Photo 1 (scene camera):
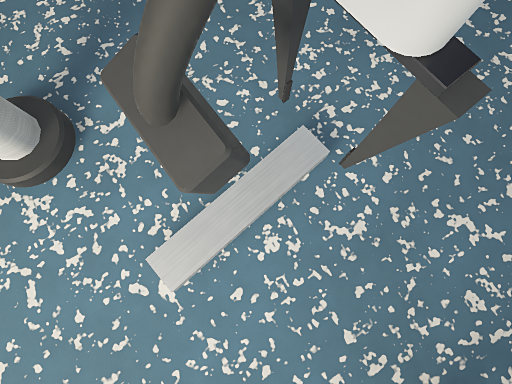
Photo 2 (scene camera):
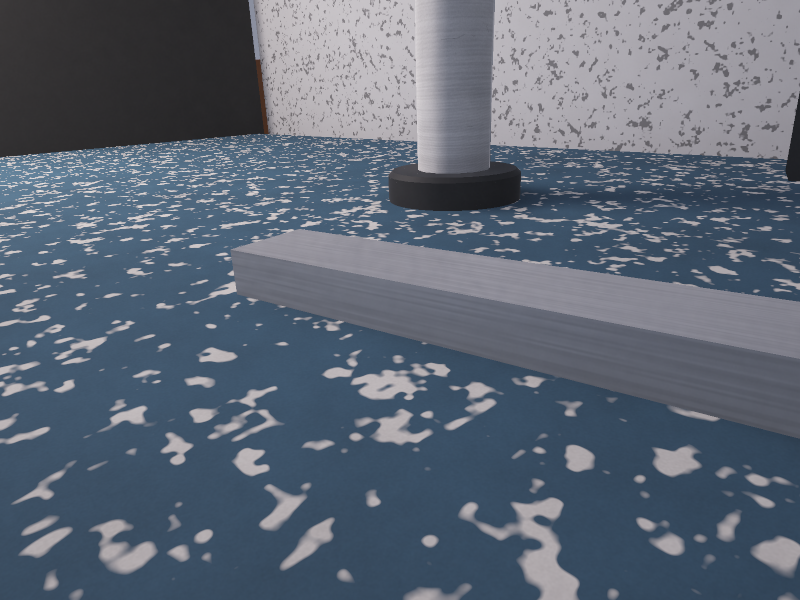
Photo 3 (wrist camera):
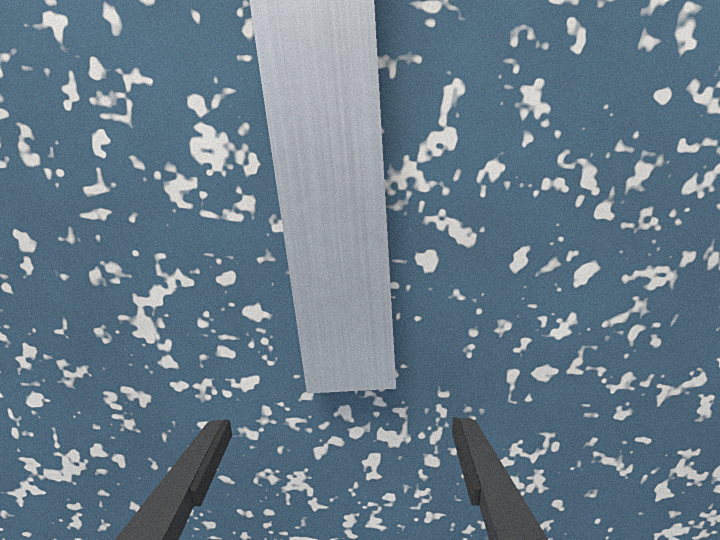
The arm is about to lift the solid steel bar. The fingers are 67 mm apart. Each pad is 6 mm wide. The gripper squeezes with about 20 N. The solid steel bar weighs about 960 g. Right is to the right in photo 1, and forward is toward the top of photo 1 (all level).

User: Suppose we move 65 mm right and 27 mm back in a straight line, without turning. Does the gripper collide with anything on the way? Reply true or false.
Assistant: false
